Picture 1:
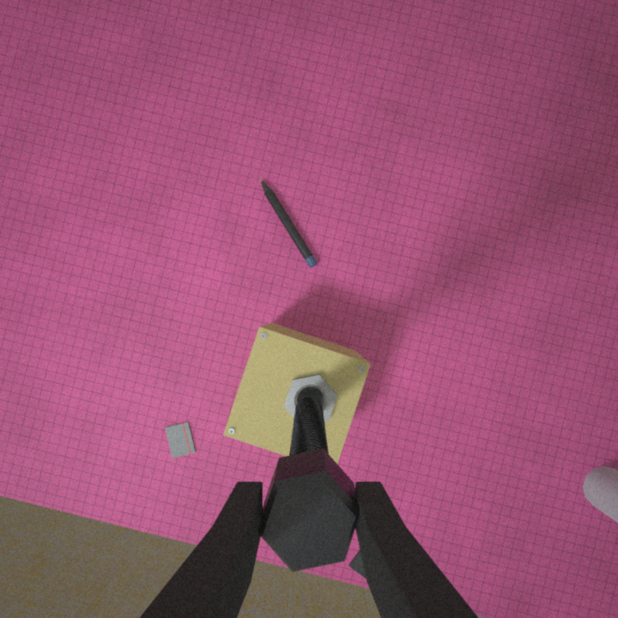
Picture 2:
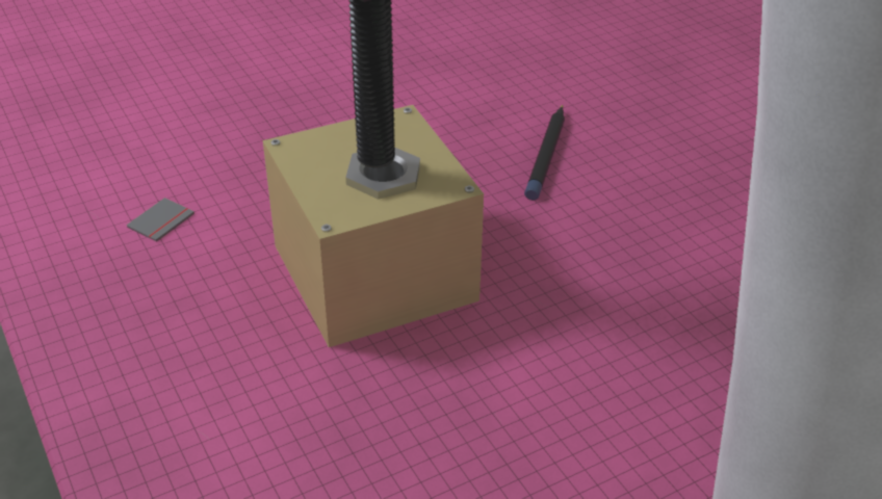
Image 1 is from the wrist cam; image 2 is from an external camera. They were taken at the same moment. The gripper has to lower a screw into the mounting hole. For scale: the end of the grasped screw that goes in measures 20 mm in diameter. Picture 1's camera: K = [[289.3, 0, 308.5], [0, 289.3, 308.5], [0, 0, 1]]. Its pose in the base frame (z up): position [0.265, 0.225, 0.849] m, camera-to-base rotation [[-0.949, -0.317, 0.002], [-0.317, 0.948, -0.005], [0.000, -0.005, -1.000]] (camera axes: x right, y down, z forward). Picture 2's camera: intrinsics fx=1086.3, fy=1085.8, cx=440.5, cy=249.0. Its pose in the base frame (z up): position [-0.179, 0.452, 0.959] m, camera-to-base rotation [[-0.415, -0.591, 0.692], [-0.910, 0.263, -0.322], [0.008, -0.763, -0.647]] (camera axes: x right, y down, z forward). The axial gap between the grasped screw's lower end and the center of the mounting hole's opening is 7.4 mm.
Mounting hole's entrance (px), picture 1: (310, 400)
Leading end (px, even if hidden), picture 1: (309, 409)
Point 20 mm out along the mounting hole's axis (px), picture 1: (310, 410)
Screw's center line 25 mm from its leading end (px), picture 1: (309, 422)
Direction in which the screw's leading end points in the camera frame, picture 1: [0.00, 0.01, 1.00]
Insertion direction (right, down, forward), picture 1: [0.00, 0.01, 1.00]
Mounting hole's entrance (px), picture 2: (383, 167)
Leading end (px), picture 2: (376, 157)
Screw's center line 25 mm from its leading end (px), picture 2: (374, 115)
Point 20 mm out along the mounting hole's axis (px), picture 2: (382, 134)
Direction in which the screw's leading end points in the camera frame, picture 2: [-0.01, 0.76, 0.65]
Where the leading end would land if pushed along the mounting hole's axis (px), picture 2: (376, 169)
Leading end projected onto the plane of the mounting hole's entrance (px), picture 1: (309, 405)
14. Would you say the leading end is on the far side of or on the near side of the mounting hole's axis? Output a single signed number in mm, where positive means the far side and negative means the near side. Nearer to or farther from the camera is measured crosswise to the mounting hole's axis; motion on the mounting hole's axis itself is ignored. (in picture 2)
-1.3
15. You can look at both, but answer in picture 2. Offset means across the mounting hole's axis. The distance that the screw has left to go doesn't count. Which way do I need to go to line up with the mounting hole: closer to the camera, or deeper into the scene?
Deeper into the scene.
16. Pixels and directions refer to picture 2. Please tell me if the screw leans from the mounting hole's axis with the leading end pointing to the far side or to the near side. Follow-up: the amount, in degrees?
0°
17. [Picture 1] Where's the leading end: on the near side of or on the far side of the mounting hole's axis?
Far side
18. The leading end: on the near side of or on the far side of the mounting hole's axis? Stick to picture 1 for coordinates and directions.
Far side
